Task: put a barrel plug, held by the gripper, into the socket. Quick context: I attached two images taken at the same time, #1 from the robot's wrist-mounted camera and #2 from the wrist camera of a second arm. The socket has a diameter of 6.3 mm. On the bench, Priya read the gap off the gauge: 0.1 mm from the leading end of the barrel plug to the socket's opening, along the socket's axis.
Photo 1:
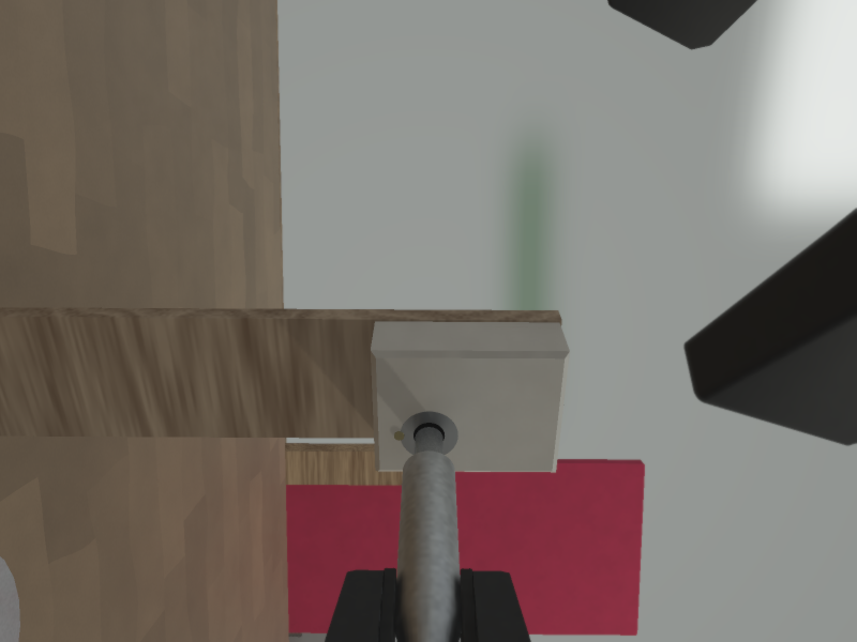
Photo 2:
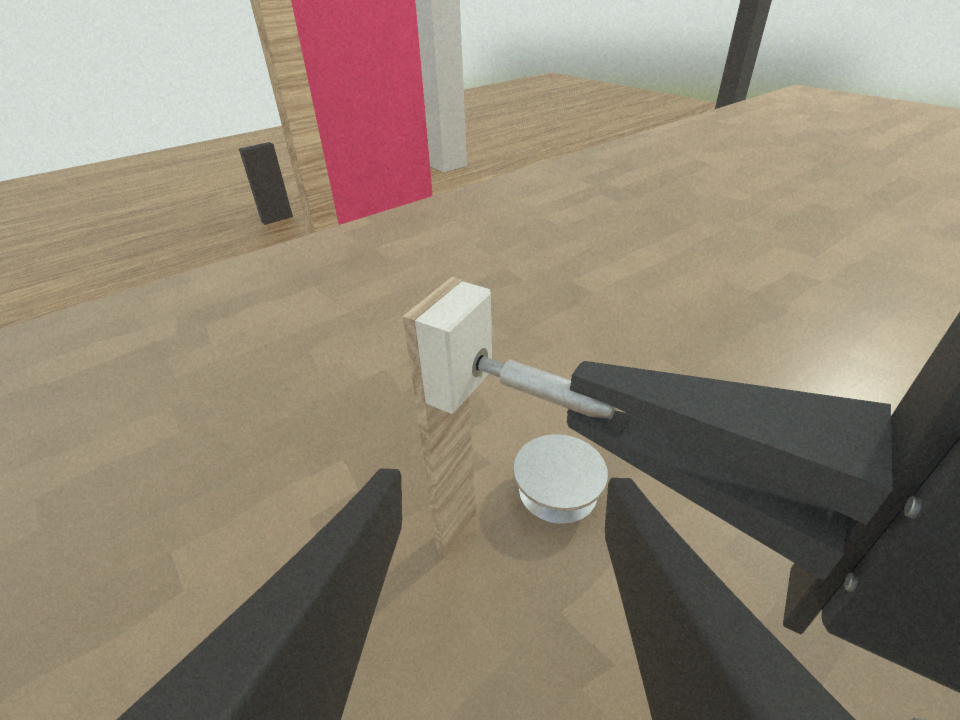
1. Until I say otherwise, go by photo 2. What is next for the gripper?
It's lined up and straight, so push it straight in.
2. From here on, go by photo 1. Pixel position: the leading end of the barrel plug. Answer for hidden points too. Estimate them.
[429, 435]
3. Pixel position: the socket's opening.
[429, 435]
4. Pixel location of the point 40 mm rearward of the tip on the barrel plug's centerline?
[428, 599]
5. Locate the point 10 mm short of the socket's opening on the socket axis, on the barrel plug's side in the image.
[428, 467]
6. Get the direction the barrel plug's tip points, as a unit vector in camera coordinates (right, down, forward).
[0.01, -0.47, 0.88]
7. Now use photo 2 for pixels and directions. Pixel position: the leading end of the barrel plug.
[480, 362]
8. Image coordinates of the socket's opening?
[480, 362]
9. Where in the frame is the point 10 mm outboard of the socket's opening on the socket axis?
[503, 371]
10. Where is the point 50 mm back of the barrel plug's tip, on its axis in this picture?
[608, 408]
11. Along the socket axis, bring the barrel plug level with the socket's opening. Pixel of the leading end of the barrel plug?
[480, 362]
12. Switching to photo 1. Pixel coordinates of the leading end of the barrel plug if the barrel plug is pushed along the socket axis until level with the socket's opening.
[429, 435]
